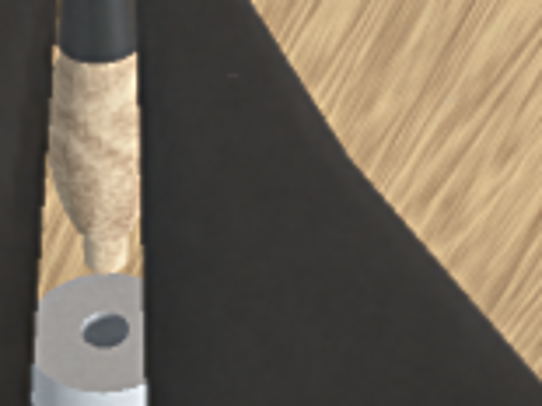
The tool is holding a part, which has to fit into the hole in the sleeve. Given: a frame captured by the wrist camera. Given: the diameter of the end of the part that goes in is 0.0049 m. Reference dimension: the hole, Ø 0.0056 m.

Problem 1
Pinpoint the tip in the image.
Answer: (105, 258)
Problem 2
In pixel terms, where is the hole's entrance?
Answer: (105, 329)
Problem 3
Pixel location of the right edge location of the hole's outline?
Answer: (129, 329)
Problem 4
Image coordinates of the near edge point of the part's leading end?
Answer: (105, 275)
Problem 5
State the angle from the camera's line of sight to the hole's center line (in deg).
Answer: 45
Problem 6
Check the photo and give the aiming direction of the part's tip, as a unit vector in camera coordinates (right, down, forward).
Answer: [-0.02, 0.89, 0.46]
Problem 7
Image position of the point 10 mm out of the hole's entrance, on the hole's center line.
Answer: (105, 263)
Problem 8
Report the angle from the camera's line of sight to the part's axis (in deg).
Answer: 46
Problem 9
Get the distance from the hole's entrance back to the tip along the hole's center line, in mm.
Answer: 10.9
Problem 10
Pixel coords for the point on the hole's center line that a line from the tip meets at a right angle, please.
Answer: (105, 257)
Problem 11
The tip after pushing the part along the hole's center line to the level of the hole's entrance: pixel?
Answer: (104, 331)
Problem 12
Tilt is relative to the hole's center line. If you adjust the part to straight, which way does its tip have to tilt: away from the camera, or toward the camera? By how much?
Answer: Toward the camera, 2 degrees
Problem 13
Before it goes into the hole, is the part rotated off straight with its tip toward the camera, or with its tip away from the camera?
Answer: It's rotated with its tip away from the camera.
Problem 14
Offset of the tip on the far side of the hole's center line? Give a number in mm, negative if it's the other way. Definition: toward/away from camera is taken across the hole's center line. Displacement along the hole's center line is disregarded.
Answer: -0.3
